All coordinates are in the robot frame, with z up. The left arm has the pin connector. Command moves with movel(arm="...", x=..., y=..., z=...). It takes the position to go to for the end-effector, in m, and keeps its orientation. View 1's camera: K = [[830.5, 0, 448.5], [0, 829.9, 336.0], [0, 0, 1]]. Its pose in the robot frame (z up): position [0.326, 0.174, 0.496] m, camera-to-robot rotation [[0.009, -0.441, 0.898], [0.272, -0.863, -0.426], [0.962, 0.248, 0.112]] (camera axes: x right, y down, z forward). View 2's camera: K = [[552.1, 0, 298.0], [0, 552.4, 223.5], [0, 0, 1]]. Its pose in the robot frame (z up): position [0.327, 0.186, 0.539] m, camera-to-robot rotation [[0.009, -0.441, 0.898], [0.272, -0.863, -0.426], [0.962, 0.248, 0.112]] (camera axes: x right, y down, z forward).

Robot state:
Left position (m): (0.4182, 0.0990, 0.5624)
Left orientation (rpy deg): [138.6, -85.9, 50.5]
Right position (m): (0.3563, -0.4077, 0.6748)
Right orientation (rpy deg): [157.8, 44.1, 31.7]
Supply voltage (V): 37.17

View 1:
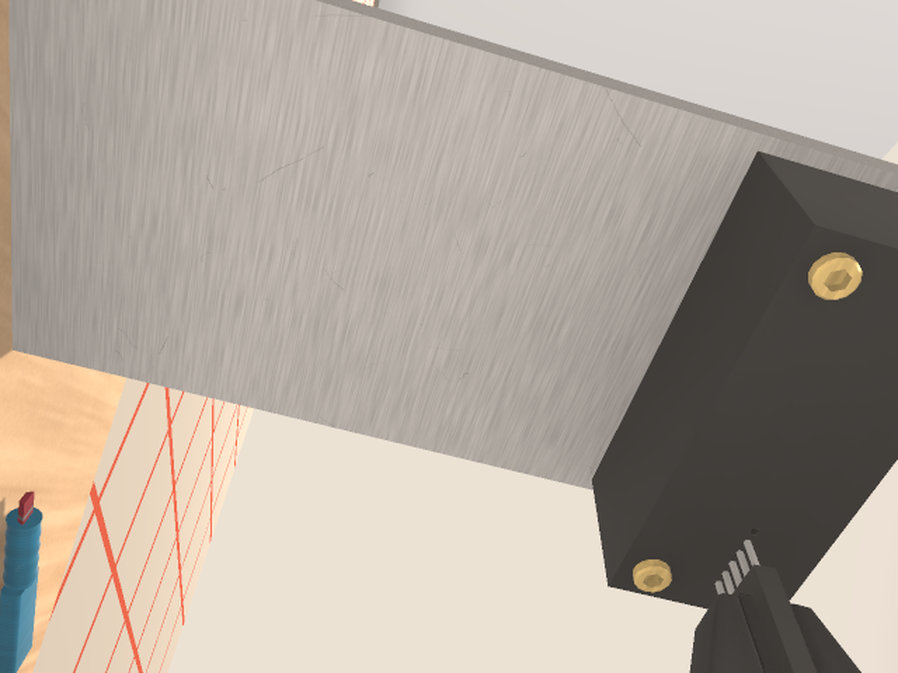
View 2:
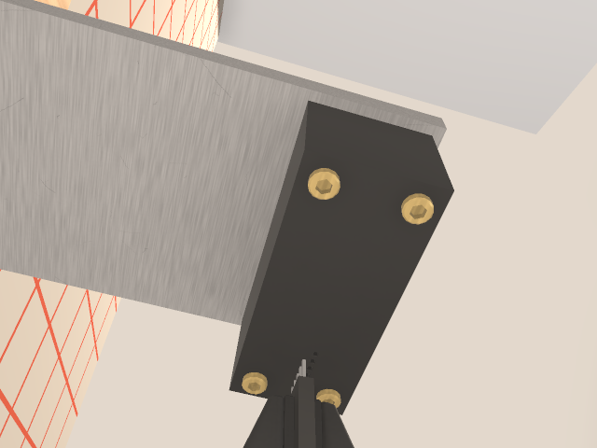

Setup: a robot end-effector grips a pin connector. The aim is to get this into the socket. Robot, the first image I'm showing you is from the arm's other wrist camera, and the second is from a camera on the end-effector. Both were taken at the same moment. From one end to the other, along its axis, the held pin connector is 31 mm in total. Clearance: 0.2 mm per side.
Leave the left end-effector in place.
movel(arm="left", x=0.4182, y=0.0990, z=0.5624)
